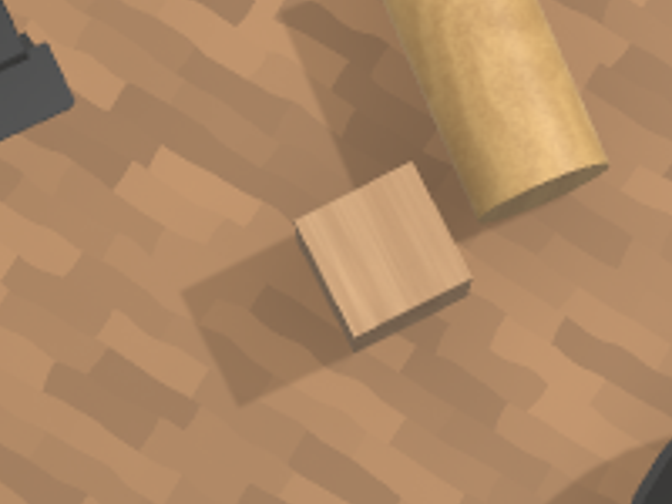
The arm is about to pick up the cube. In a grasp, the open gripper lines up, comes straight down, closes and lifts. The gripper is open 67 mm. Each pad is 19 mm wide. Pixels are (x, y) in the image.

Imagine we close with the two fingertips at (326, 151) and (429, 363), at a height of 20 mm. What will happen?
It's held firmly, and lifts cleanly.
